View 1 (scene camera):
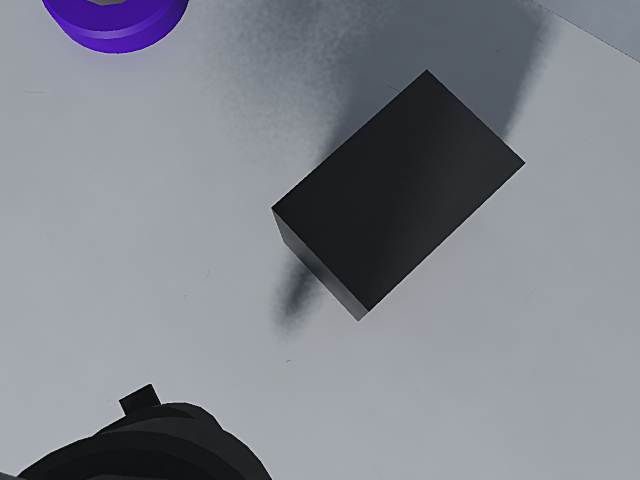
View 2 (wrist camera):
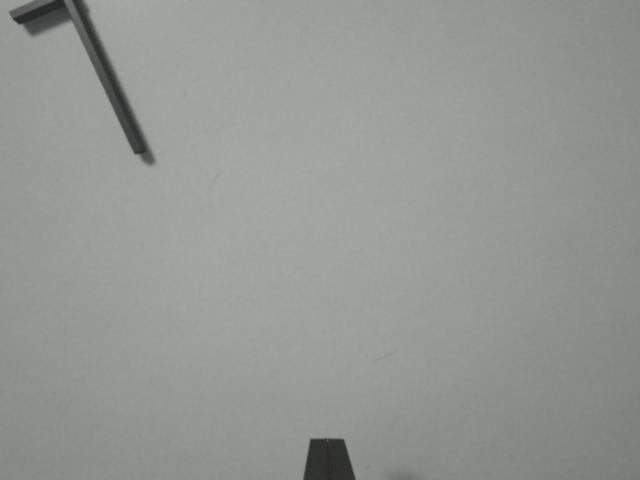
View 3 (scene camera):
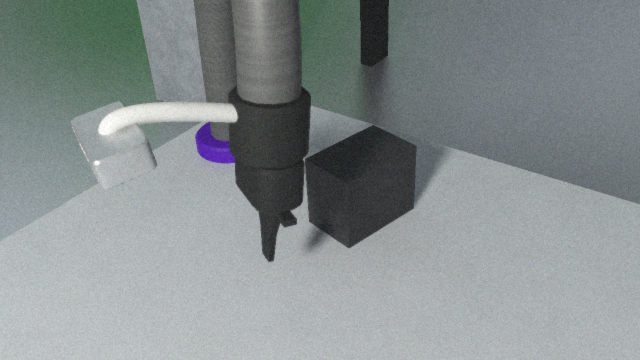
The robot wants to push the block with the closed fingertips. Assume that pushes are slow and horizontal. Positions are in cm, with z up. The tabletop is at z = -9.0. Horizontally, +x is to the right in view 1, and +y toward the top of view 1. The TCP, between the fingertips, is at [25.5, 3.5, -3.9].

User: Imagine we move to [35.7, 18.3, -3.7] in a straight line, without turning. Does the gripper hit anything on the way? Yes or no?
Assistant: Yes
